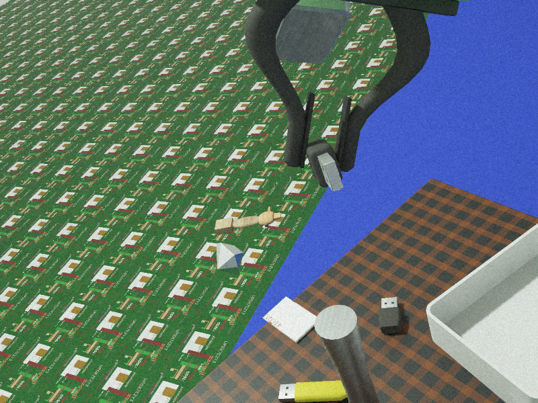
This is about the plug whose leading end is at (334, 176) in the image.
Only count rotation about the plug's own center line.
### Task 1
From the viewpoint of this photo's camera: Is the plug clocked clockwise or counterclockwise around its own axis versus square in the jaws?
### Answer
counterclockwise
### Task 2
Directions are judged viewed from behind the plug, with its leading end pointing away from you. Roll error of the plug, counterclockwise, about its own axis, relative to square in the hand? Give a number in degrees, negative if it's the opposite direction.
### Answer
-28
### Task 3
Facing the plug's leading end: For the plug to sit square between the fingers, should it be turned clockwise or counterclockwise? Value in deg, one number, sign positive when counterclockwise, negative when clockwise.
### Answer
-28
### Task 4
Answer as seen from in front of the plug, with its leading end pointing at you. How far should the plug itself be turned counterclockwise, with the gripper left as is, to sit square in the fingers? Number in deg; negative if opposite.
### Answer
-28
